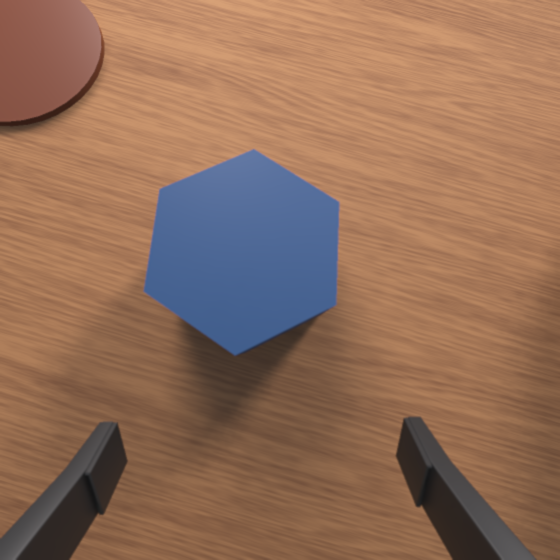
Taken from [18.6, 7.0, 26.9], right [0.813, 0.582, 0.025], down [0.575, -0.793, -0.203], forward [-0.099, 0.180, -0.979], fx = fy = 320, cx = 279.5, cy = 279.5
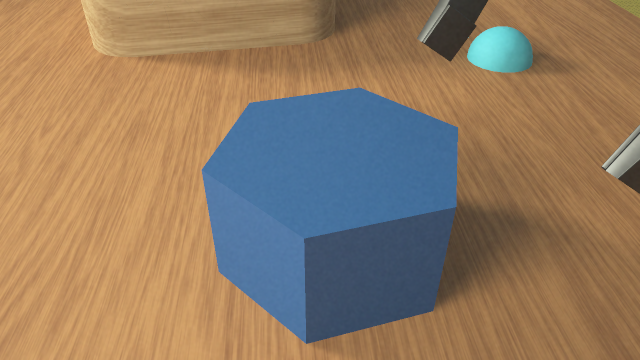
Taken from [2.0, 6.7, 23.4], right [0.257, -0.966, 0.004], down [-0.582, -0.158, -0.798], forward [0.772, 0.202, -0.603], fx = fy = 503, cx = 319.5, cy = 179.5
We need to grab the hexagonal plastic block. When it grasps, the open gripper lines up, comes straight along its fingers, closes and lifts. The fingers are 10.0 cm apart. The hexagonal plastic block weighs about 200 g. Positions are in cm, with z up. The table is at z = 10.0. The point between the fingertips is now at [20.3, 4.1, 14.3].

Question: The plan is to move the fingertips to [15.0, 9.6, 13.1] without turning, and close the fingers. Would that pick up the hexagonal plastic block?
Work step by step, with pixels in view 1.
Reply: Open fingertips: [128, 250] and [352, 250]
Their height above the table: 3.1 cm
Way in: clear.
The fingers overlap it by 2.4 cm from their tips.
Width at the pads: 7.6 cm
Once gripped, the pads press on it head-on.
Weight: about 200 g
Center of mass: [249, 259]
The pads can hold that.
Answer: Yes.
